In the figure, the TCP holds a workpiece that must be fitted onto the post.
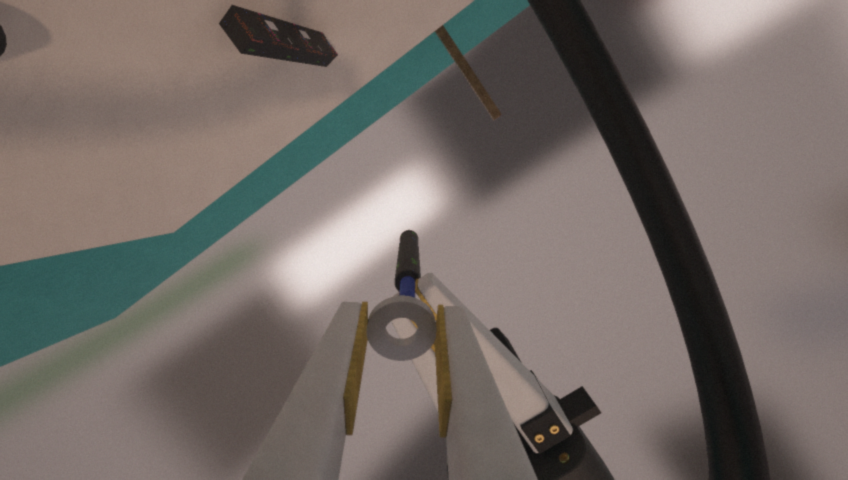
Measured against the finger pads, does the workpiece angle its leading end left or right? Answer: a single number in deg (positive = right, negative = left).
-2

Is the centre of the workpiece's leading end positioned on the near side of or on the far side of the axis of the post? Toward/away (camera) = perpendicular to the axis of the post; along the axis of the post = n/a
near side

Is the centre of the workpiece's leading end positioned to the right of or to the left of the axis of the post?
left

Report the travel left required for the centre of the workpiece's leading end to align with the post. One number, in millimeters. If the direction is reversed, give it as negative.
-2

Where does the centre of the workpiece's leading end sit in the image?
(401, 325)

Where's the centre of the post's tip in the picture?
(407, 298)

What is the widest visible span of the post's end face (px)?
13 px

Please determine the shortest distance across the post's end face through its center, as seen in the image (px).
12 px

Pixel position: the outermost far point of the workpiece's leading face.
(400, 353)

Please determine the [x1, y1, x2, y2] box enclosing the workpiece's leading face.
[367, 295, 435, 353]

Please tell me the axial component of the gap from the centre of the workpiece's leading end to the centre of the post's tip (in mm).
30 mm
